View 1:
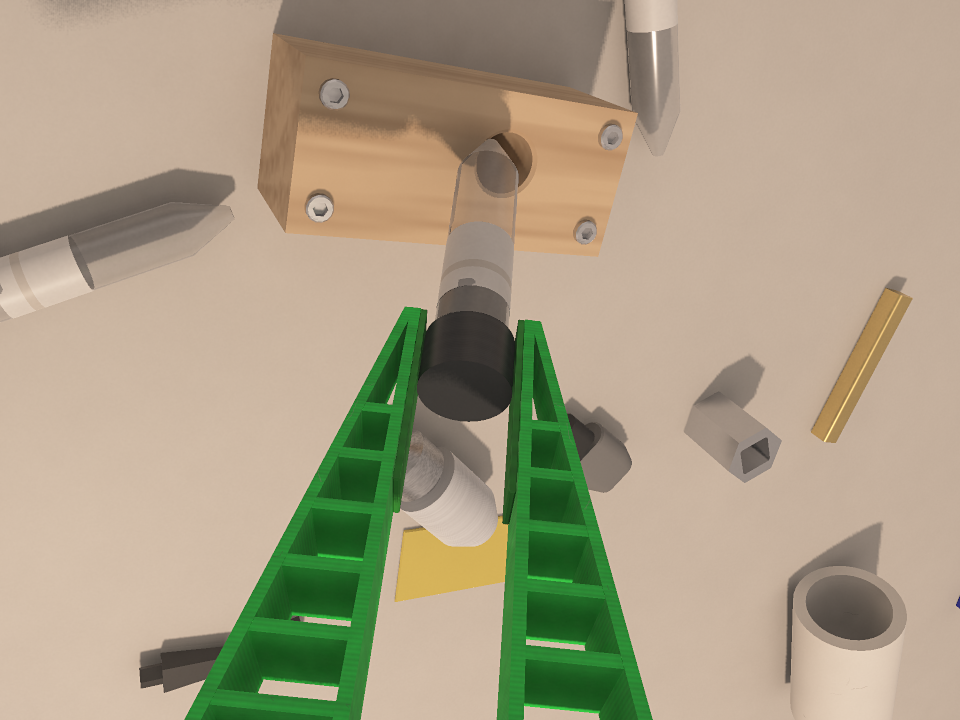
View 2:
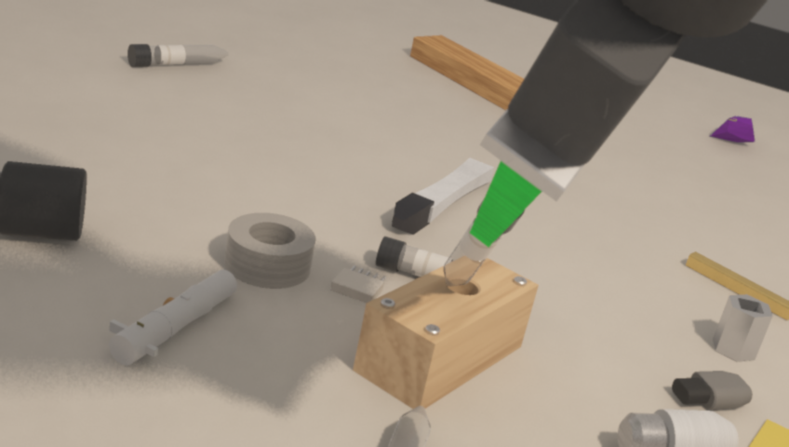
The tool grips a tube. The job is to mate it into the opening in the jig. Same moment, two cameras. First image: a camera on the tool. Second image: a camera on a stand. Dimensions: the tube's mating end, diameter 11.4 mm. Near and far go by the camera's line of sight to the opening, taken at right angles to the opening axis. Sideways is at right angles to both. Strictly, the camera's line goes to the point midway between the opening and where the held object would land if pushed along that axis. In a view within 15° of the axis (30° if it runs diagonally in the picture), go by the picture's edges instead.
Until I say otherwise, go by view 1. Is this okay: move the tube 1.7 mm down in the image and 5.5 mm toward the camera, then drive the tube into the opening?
Not yet. That move goes the wrong way. Tilt the tube's tail end 31 degrees up in the image and 12 degrees away from the camera, pivoting on its tip. Move the tube 1.7 mm down in the image and 5.5 mm away from the camera. Then guide it straight in.
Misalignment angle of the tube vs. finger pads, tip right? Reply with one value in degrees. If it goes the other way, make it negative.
0
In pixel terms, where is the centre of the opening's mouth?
(506, 164)
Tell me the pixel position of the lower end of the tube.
(491, 145)
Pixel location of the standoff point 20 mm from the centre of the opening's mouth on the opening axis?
(553, 193)
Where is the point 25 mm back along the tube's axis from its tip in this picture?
(482, 227)
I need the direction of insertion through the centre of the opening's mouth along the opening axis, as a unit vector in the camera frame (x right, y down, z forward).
[-0.39, -0.44, 0.81]
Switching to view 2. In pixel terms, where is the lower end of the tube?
(449, 283)
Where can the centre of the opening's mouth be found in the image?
(463, 285)
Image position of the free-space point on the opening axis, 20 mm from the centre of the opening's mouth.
(474, 240)
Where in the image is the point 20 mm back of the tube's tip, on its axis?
(466, 259)
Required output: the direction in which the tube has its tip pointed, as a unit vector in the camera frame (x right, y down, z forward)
[-0.26, 0.48, 0.84]
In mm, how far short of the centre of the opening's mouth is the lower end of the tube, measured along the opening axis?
0.9 mm
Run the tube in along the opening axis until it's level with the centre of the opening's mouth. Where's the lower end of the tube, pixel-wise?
(449, 285)
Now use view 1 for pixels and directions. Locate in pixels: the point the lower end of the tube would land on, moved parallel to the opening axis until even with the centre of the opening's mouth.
(489, 143)
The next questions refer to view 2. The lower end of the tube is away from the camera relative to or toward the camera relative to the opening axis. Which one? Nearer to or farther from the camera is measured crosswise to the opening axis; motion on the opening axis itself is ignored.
toward
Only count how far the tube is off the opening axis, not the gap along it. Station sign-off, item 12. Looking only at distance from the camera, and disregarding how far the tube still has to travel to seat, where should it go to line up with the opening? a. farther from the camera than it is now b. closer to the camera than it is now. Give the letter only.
a
